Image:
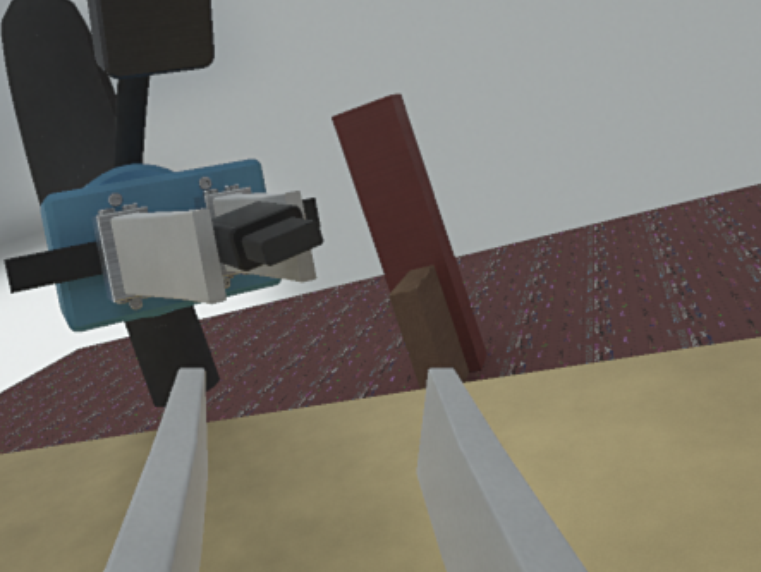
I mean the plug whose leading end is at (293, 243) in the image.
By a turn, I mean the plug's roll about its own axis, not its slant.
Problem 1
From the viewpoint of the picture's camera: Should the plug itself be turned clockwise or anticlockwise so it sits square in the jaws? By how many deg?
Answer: Clockwise, 9 deg
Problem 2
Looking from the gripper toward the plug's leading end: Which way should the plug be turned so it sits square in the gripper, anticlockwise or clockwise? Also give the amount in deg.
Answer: Anticlockwise, 9 deg
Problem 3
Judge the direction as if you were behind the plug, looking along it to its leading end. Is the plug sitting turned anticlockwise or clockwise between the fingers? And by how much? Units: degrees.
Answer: Clockwise, 9 deg
